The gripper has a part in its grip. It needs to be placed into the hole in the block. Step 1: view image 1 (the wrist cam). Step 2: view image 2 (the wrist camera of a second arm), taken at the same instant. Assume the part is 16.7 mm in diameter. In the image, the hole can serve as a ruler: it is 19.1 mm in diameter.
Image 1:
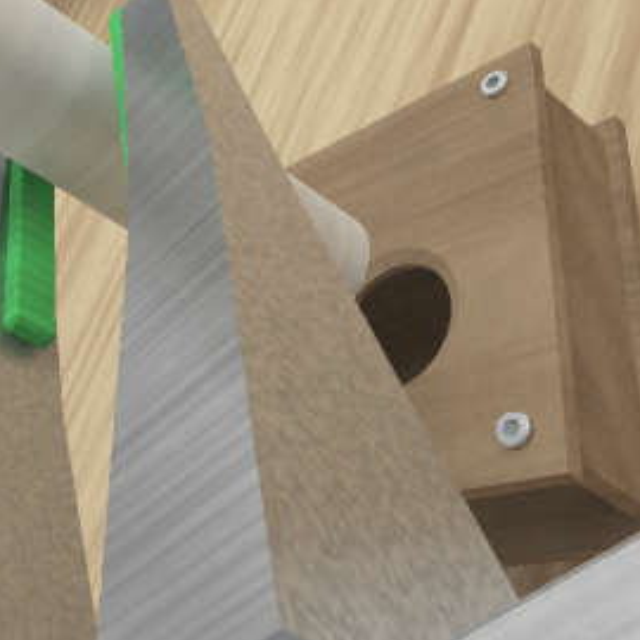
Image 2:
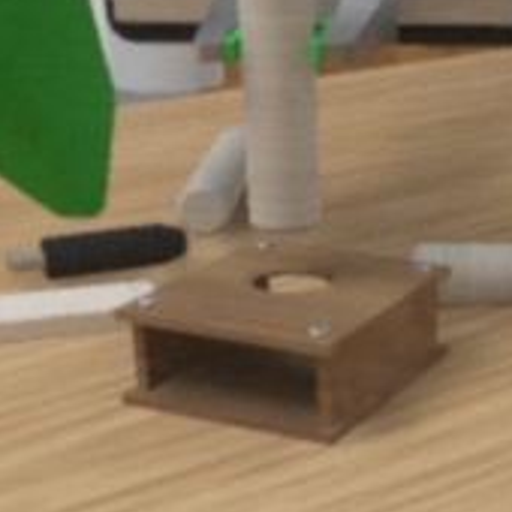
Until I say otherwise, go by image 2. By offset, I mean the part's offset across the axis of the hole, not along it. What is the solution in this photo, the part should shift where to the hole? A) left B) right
B
